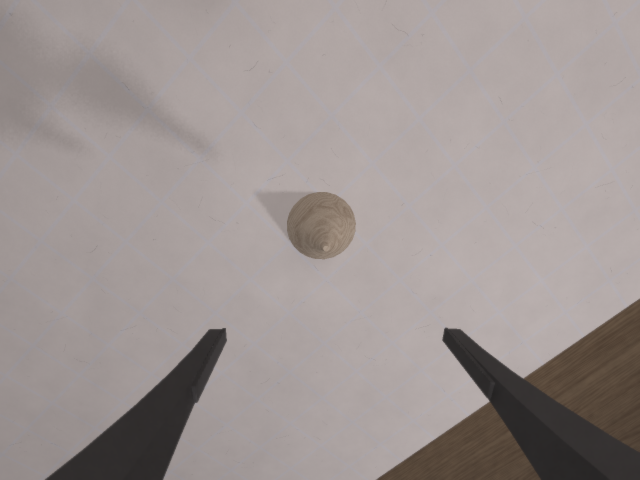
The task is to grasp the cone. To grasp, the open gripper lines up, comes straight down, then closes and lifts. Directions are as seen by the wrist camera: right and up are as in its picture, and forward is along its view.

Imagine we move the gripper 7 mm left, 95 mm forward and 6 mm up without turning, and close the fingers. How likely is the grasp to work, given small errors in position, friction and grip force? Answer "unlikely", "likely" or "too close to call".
unlikely

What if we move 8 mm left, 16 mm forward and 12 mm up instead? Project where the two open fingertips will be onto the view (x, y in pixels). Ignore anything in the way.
[222, 286] and [403, 288]

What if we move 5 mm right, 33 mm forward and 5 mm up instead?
[263, 296] and [418, 297]

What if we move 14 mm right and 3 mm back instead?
[269, 337] and [491, 337]

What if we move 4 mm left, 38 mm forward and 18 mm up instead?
[248, 266] and [396, 268]

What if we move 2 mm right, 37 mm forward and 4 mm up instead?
[260, 295] and [409, 296]

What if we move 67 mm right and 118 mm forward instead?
[366, 278] and [454, 279]
